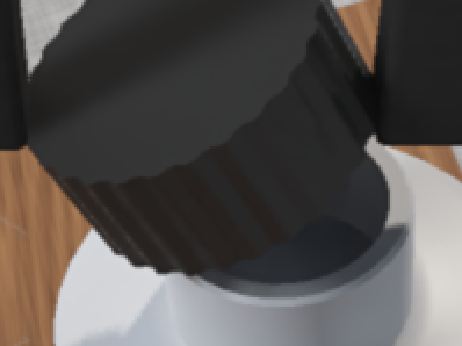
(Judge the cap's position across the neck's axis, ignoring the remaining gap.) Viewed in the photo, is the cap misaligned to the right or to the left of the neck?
Left
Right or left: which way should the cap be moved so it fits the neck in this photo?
right
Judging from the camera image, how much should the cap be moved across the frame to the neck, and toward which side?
5 mm toward the right
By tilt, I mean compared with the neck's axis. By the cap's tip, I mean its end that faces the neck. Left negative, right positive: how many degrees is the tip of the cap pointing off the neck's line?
21°
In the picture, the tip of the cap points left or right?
right
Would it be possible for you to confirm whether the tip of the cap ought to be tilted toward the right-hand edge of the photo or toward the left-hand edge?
It ought to be tilted toward the left-hand edge.
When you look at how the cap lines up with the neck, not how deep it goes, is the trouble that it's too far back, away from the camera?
Yes
